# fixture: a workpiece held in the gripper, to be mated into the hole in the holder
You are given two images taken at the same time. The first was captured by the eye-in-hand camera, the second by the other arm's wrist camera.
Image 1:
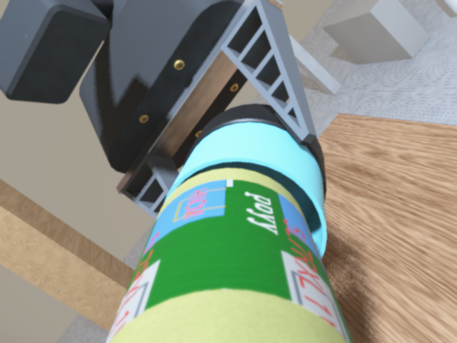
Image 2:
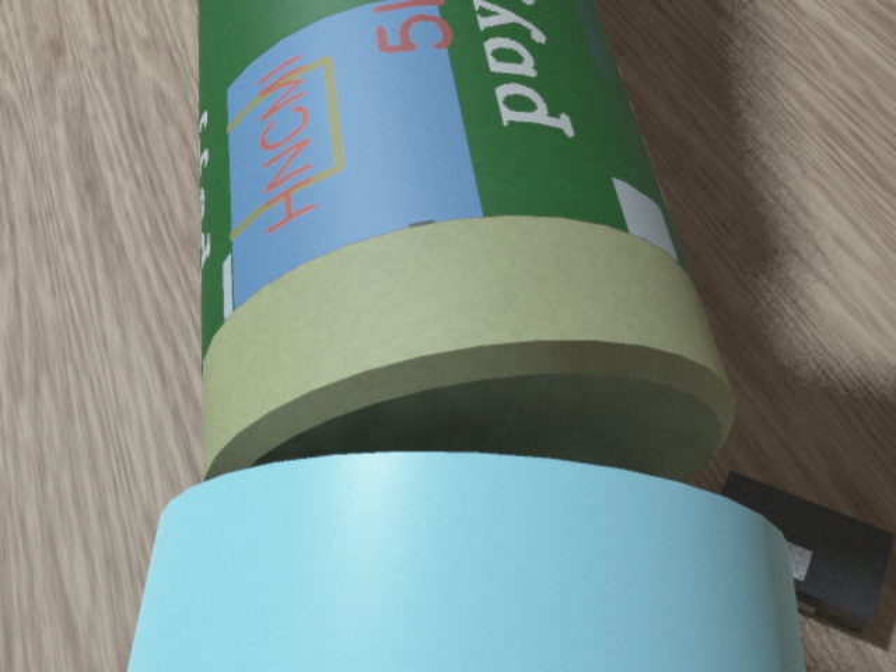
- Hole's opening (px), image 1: (241, 234)
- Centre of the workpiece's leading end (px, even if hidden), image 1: (230, 239)
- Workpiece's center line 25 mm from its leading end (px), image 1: (230, 274)
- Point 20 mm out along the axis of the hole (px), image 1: (233, 266)
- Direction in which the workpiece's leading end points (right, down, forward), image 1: [0.01, -0.29, 0.96]
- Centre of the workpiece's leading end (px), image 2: (476, 491)
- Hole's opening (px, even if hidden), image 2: (469, 561)
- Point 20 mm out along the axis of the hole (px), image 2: (476, 389)
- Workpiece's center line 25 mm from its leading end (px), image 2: (442, 294)
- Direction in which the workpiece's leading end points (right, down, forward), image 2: [0.15, 0.85, -0.50]
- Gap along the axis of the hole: 7 mm
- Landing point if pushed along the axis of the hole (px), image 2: (474, 553)
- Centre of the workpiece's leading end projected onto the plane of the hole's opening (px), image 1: (233, 229)
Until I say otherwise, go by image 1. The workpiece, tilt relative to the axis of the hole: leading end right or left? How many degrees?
6° left
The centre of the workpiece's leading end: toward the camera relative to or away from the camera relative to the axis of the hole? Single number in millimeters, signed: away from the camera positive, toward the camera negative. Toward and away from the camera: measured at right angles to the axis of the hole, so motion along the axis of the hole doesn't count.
-1
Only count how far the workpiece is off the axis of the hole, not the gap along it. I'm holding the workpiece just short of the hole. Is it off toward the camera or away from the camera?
It's off toward the camera.
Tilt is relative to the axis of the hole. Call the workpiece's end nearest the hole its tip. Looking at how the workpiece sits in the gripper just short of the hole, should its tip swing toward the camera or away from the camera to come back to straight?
Its tip should swing 10° toward the camera.
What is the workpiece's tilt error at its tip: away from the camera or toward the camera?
The tip is off by 10° away from the camera.
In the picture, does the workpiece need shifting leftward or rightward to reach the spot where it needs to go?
It needs shifting rightward.
